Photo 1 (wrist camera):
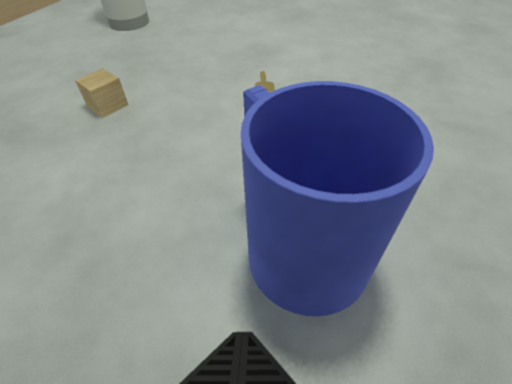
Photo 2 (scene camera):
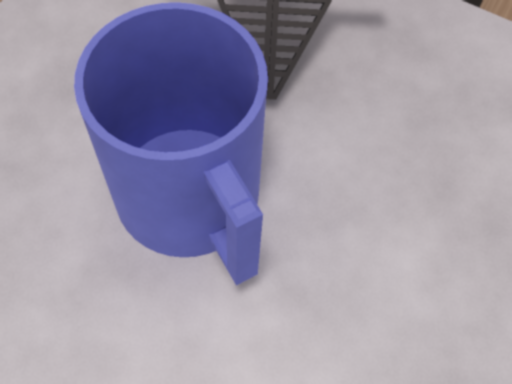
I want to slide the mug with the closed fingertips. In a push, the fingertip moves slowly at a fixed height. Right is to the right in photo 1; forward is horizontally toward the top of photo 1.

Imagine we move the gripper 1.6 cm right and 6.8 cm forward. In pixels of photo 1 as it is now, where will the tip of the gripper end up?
[269, 233]

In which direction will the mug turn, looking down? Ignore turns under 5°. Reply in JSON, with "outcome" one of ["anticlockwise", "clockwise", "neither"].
{"outcome": "clockwise"}
